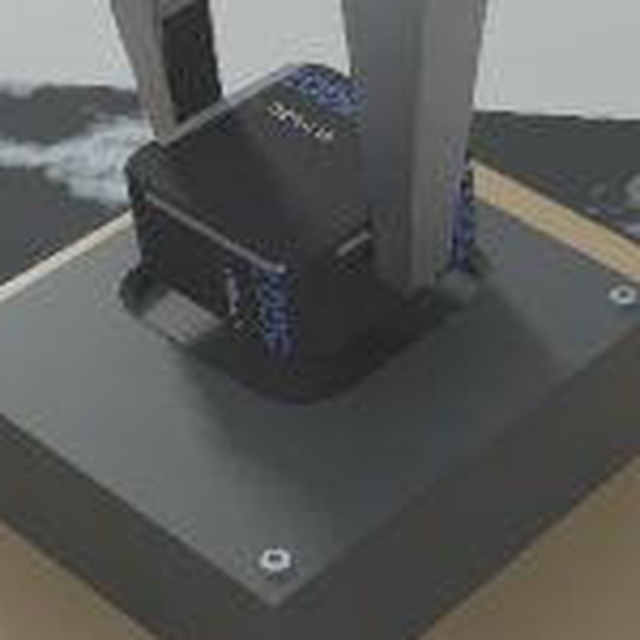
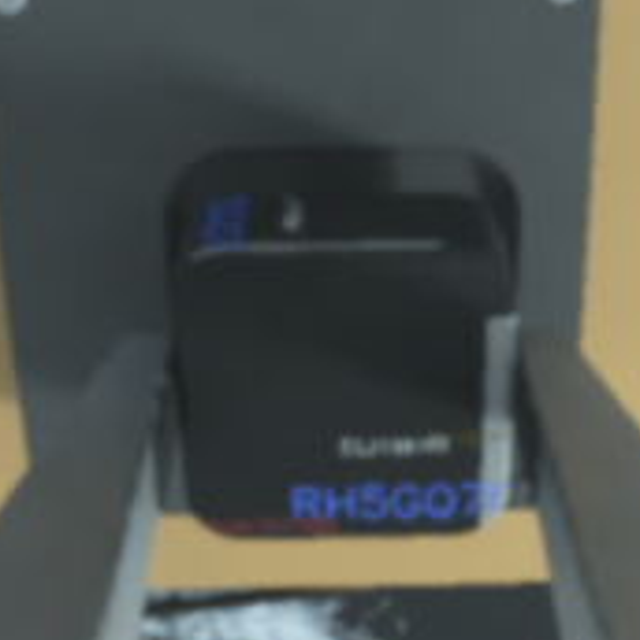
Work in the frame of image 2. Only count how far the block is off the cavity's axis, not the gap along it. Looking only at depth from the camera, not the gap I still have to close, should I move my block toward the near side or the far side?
Toward the near side.
